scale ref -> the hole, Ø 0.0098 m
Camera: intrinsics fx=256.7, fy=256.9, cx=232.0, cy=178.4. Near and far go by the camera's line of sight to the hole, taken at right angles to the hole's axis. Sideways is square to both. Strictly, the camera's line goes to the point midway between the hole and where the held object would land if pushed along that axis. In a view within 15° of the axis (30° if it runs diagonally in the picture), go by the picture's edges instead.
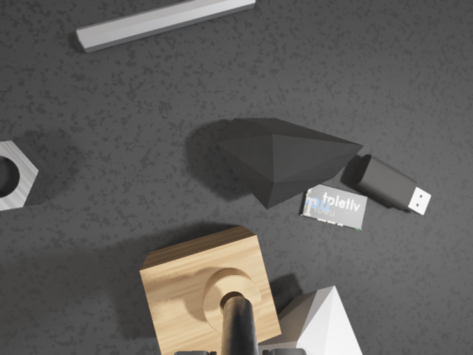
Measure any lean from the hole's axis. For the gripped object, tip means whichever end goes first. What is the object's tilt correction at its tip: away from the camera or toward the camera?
The tip needs 3° away from the camera.
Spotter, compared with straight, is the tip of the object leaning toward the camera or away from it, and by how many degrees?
Toward the camera, 3°
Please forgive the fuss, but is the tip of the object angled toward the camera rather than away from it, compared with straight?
Yes
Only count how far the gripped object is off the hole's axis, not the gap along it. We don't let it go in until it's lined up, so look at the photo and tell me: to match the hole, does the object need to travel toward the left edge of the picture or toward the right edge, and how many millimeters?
Toward the left edge, 1.1 mm
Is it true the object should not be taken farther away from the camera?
No
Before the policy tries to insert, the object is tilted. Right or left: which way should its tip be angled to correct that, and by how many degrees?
Left, 13 degrees
